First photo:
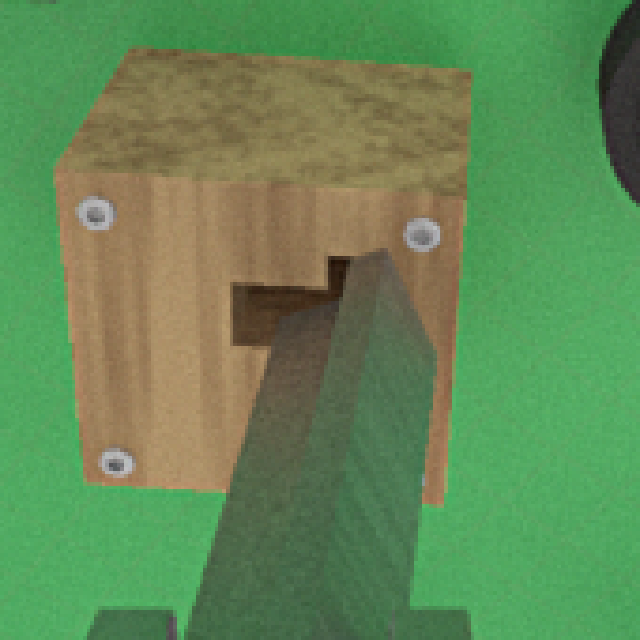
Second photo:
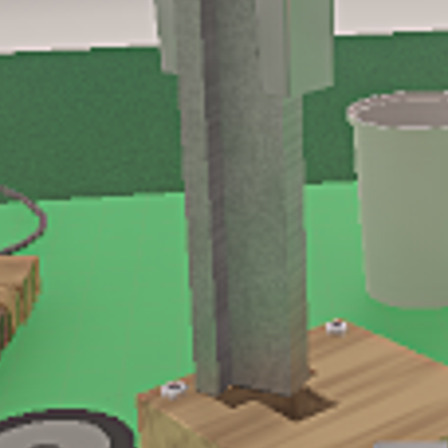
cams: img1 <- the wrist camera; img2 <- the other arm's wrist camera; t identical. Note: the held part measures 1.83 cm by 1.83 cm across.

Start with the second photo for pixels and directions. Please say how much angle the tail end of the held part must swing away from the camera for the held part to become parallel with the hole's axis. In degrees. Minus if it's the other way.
1
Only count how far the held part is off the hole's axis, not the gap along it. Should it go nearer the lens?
Yes
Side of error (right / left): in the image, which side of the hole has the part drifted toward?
Left
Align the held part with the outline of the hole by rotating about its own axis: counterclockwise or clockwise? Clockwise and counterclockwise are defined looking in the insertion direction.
clockwise
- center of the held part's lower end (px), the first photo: [352, 317]
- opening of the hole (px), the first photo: [307, 321]
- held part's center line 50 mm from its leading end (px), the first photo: [298, 565]
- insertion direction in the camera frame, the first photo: [0.02, -0.51, 0.86]
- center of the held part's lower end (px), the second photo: [259, 384]
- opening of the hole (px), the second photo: [284, 394]
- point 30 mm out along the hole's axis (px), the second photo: [277, 249]
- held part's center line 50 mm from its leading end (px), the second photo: [249, 142]
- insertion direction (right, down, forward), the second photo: [0.03, 0.96, 0.27]
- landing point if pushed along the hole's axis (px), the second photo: [259, 386]
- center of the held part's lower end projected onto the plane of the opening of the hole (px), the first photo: [352, 316]
